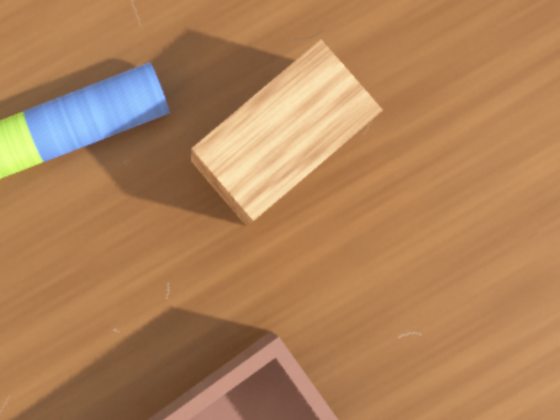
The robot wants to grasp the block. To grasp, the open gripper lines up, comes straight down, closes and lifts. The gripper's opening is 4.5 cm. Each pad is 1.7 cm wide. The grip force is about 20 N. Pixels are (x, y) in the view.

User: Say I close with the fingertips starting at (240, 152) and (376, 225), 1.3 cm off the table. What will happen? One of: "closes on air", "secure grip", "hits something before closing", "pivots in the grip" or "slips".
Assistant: hits something before closing
